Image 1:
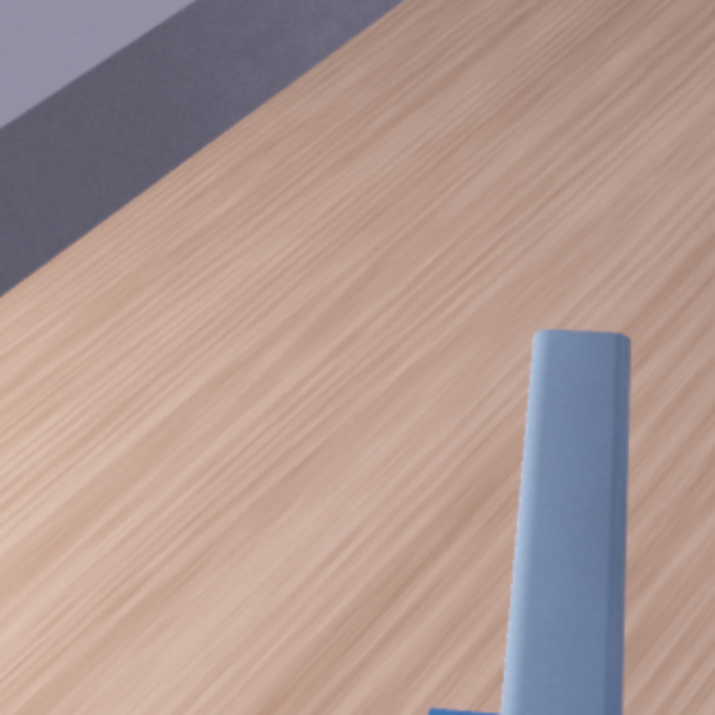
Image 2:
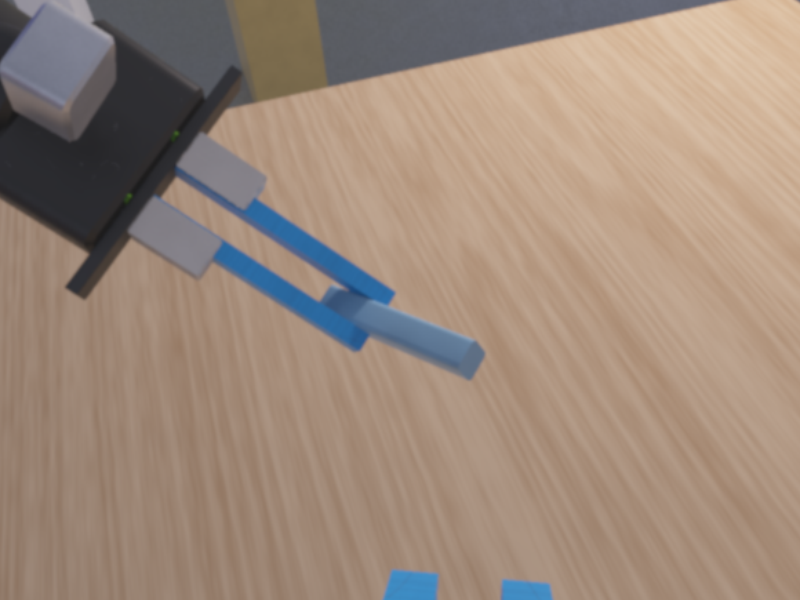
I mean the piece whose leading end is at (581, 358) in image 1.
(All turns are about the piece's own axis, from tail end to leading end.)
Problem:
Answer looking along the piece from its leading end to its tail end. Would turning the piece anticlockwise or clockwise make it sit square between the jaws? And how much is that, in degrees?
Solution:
0 degrees
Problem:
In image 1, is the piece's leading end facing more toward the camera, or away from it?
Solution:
away
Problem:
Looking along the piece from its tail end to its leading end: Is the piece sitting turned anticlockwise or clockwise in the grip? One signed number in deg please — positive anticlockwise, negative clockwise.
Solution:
0
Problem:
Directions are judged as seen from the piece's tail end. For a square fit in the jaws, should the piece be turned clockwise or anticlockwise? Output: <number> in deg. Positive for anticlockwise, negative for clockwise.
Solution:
0
